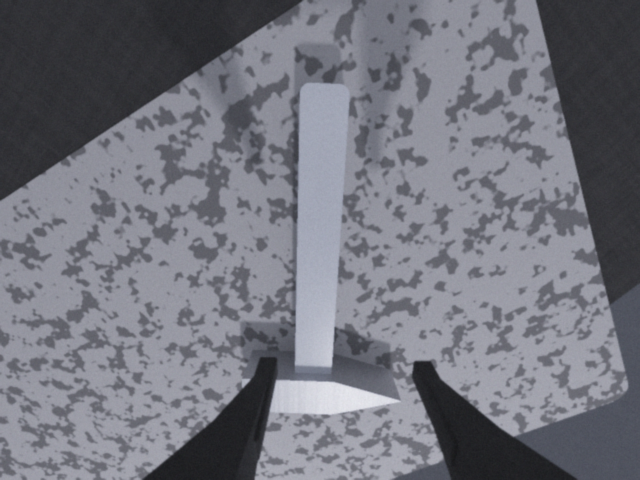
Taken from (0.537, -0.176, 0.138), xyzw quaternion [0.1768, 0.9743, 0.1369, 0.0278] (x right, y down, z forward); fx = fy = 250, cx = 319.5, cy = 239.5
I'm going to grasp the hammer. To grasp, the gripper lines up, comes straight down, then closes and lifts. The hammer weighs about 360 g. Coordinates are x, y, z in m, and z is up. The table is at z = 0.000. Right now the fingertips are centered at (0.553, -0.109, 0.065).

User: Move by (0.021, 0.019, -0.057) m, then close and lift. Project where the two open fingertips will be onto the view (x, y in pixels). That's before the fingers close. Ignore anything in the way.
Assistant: (273, 327) and (352, 329)

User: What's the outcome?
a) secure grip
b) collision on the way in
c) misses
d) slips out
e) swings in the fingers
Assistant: a

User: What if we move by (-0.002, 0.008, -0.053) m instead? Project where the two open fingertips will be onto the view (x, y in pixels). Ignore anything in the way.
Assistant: (302, 304) and (386, 306)

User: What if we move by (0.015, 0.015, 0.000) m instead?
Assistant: (258, 407) and (384, 410)

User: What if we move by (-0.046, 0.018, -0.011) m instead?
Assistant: (406, 347) and (526, 350)
